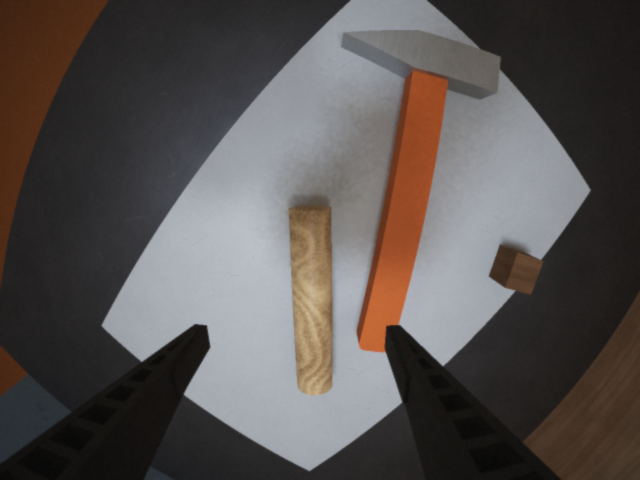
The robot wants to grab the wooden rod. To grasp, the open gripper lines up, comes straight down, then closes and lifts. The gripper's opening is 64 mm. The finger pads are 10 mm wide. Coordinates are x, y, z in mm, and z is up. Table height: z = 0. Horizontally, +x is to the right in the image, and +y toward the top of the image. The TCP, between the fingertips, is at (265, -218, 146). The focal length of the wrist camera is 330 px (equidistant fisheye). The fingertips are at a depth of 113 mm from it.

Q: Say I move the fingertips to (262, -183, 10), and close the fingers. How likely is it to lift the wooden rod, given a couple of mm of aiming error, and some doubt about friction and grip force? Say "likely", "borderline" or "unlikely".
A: unlikely

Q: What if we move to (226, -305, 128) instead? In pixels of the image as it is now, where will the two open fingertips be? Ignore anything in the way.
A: (179, 445) and (290, 456)

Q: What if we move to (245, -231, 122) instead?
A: (187, 333) and (327, 337)
